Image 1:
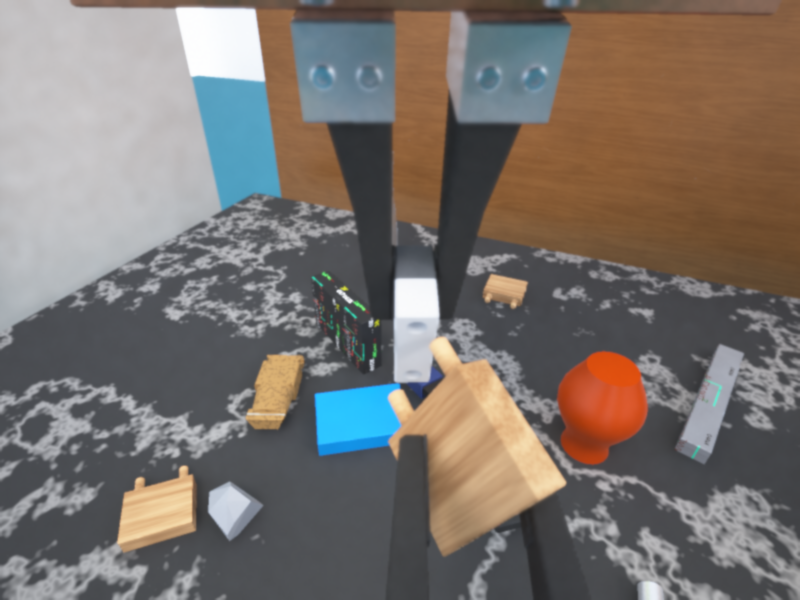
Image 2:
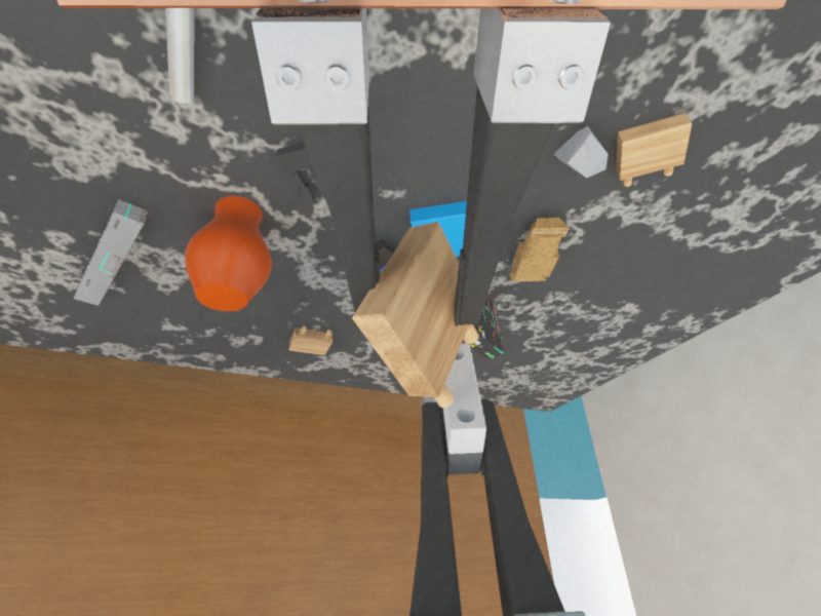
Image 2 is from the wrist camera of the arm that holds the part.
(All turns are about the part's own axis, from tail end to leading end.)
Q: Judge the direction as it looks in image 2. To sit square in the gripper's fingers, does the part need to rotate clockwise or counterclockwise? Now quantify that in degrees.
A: 28° counterclockwise
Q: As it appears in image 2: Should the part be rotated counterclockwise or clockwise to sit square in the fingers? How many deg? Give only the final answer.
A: 28° counterclockwise
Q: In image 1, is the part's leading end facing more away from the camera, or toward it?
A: away
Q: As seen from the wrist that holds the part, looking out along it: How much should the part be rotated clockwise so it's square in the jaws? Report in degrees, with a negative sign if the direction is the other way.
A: -28
